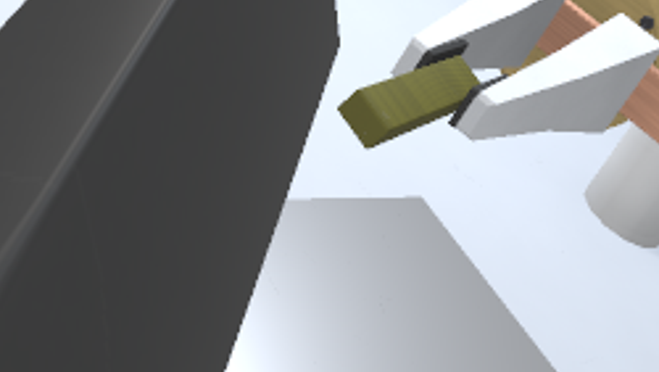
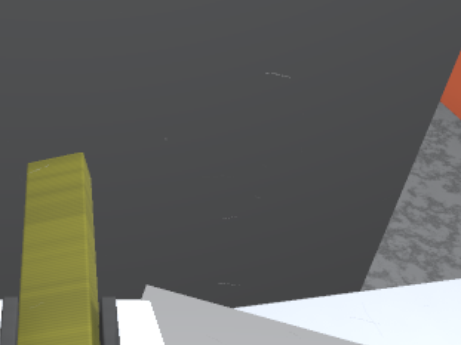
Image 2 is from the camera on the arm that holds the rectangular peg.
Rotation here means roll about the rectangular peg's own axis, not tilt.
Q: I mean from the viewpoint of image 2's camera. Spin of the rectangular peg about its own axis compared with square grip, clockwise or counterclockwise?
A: counterclockwise
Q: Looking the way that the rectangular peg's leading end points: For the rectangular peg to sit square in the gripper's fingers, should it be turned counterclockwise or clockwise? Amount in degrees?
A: 15 deg clockwise
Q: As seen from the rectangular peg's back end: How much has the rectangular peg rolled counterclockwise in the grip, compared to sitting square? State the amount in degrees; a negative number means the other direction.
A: 15
